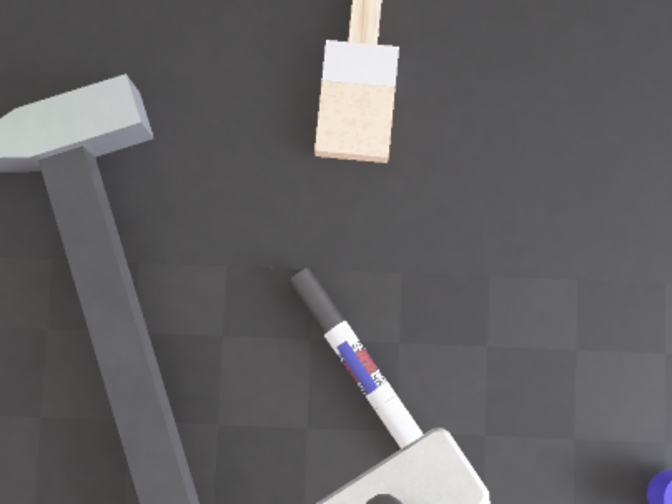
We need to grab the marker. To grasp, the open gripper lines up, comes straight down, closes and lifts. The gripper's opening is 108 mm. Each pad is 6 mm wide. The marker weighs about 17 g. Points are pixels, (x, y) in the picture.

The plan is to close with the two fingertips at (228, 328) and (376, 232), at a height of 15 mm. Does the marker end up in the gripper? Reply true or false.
false
